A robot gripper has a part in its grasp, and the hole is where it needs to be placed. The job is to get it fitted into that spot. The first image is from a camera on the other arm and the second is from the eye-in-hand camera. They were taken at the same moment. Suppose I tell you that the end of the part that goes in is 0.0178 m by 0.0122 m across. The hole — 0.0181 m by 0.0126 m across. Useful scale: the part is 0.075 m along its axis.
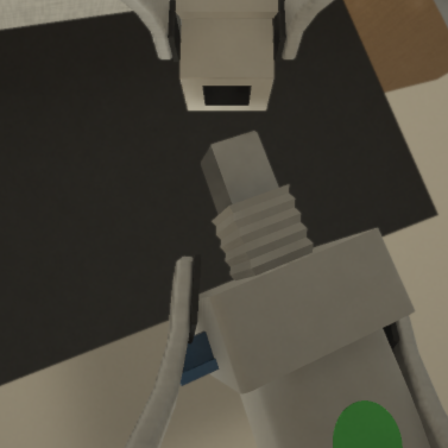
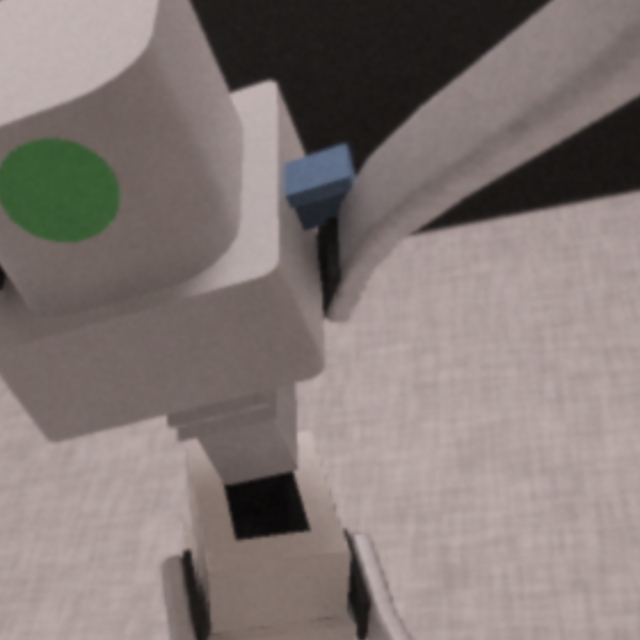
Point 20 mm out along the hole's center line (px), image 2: (262, 408)

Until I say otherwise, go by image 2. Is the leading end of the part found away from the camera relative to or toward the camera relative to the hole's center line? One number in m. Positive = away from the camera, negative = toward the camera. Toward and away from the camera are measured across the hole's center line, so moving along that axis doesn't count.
0.0000

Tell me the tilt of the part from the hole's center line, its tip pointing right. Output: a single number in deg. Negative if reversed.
20.0
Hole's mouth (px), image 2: (263, 495)

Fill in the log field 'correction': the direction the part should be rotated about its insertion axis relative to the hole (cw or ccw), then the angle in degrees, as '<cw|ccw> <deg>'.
ccw 11.7

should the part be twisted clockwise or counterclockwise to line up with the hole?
counterclockwise
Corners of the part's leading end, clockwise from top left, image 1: (211, 144), (254, 130), (240, 148), (201, 161)
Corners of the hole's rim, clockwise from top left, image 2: (218, 462), (288, 453), (311, 531), (235, 541)
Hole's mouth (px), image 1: (226, 96)

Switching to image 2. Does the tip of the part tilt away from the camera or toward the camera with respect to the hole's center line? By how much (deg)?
Away, 3.5°
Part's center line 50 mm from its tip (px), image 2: (133, 198)
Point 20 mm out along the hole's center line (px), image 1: (226, 170)
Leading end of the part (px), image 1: (226, 146)
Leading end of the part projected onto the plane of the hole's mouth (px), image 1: (226, 96)
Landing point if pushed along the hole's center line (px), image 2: (263, 495)

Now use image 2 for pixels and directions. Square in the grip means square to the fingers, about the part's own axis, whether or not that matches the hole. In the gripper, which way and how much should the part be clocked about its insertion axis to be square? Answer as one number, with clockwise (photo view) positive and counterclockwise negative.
-3.7°
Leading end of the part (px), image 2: (263, 437)
